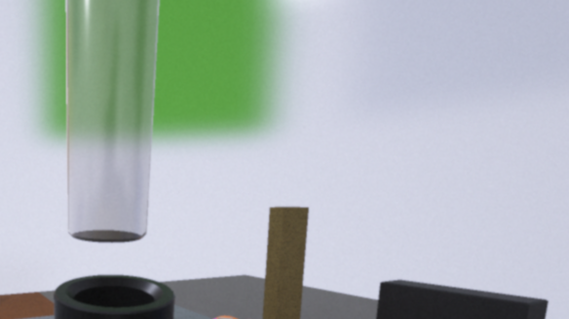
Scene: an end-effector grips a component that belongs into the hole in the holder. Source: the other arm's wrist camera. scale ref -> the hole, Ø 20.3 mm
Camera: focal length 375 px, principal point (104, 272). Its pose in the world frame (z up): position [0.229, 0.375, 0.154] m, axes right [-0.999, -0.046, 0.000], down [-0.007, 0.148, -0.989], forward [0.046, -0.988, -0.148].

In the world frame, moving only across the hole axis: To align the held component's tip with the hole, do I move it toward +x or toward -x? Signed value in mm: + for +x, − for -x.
-2.1
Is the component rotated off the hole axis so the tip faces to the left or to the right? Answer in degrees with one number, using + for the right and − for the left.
0
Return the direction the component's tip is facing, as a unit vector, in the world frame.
[0.03, -0.13, -0.99]
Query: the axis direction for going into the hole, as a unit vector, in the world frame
[0.02, -0.12, -0.99]
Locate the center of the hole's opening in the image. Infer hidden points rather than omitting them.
(114, 290)
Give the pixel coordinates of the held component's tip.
(107, 235)
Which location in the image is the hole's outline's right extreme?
(154, 291)
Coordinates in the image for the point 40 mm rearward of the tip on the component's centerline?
(111, 53)
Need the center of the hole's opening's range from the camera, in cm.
9.4 cm
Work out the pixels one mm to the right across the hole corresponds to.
4.0
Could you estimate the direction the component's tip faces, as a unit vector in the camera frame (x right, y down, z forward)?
[-0.02, 0.96, 0.27]
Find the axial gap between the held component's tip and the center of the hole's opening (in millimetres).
13.5 mm
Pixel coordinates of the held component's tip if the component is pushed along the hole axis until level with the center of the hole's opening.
(106, 287)
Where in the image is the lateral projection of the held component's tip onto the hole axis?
(115, 237)
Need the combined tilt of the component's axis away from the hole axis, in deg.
1 degree
